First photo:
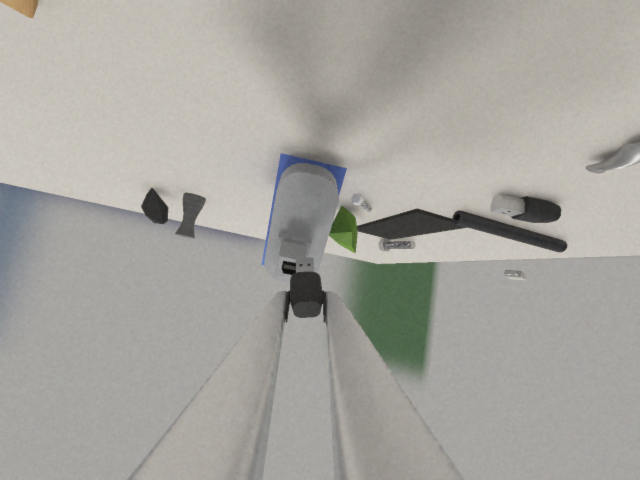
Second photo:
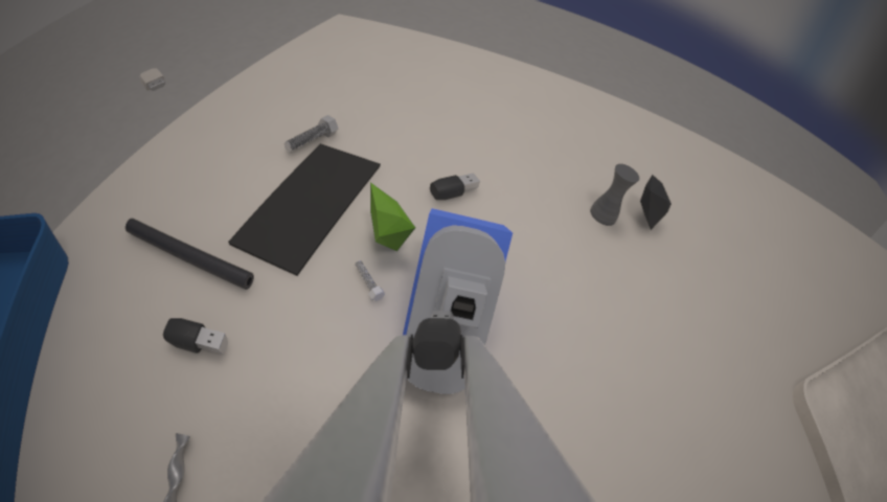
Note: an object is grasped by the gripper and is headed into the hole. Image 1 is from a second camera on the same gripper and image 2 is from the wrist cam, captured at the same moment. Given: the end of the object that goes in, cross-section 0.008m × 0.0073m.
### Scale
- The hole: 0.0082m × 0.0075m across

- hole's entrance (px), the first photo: (290, 268)
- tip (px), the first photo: (304, 263)
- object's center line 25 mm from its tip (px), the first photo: (306, 301)
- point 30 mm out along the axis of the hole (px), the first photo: (284, 314)
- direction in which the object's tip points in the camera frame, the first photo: [-0.06, -0.52, 0.85]
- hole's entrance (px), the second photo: (463, 307)
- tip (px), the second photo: (442, 321)
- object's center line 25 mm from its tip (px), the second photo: (435, 349)
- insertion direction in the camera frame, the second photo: [0.00, -0.18, 0.98]
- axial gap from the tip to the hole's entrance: 2.1 mm
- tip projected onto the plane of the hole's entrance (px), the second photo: (442, 319)
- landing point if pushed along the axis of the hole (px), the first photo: (304, 261)

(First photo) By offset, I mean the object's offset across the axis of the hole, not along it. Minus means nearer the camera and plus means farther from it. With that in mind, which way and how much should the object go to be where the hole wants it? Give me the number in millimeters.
+4.8 mm

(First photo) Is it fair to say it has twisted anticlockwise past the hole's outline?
Yes

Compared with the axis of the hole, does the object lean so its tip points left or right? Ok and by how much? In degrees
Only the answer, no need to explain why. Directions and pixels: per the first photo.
left, 4 deg

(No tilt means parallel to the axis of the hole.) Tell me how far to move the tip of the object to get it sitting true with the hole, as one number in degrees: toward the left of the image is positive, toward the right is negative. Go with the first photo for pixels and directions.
-4°

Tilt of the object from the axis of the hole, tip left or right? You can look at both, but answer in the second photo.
right

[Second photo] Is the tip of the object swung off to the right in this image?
Yes.
